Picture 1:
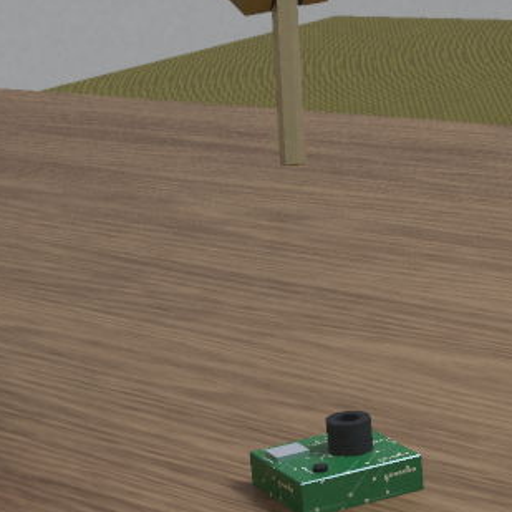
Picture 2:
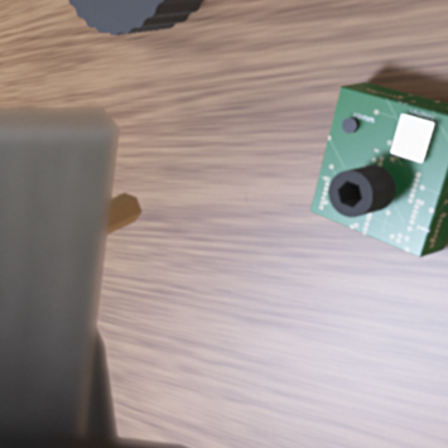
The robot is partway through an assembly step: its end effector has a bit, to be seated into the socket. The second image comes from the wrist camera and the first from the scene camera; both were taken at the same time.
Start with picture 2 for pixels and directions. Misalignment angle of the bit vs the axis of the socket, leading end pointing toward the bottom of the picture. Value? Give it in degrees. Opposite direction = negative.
-9
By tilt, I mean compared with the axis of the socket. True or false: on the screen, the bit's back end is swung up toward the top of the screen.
False
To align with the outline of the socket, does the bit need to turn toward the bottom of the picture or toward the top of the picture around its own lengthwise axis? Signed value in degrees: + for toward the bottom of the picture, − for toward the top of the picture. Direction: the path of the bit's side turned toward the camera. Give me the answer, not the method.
1
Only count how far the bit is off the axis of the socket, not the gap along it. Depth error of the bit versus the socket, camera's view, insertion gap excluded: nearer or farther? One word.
nearer
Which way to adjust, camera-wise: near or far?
Far.
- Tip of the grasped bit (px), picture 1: [293, 165]
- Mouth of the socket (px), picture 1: [348, 417]
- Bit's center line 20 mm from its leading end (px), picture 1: [288, 87]
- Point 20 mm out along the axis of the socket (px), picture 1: [341, 347]
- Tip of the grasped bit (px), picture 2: [131, 206]
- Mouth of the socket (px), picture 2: [349, 194]
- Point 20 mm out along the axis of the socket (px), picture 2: [295, 208]
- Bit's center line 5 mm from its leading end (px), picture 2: [115, 213]
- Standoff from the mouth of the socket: 72 mm
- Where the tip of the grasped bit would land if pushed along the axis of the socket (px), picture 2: [353, 155]
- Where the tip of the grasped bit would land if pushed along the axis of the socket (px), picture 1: [318, 427]
